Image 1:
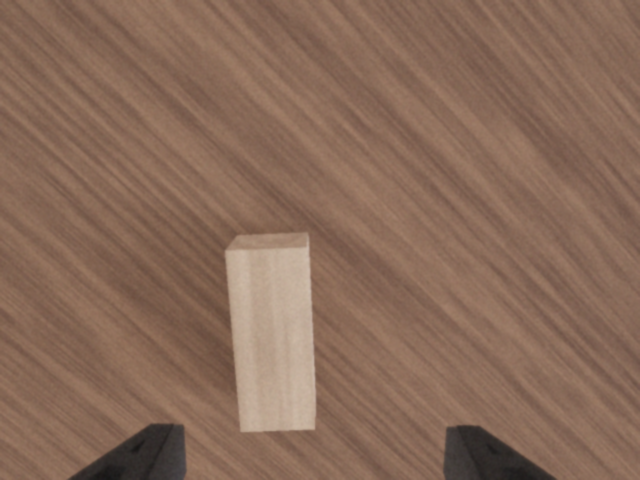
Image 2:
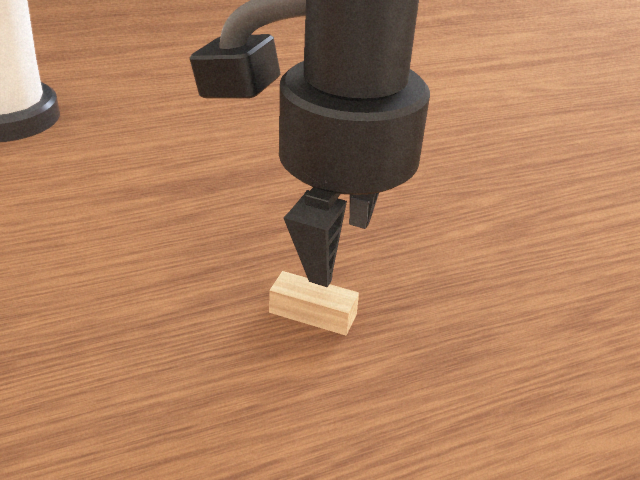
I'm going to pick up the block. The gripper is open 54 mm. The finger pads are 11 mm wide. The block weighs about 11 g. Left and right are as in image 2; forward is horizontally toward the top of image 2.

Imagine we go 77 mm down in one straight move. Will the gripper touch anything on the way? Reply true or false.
true
